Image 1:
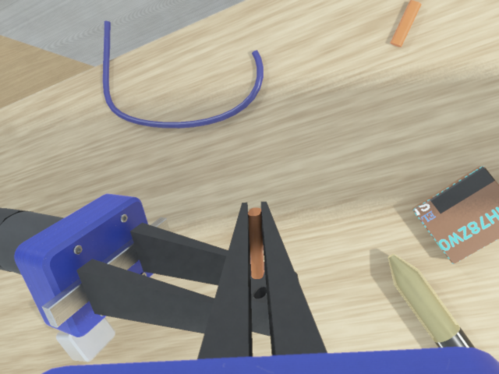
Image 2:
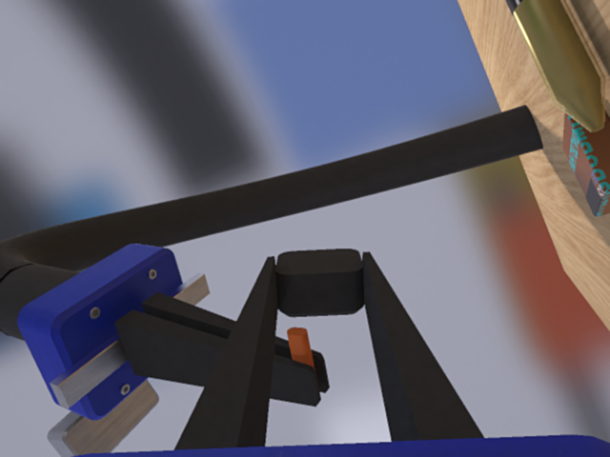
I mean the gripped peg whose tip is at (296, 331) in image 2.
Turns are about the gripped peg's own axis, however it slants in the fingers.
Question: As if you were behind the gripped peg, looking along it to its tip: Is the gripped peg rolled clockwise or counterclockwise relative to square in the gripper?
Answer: clockwise

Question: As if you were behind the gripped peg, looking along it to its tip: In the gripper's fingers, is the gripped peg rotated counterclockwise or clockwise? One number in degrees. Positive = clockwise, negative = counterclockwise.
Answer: 11

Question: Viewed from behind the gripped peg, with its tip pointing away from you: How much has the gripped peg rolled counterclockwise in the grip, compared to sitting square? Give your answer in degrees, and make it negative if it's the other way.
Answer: -11

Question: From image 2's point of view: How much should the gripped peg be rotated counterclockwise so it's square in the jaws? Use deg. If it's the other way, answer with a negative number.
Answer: -11
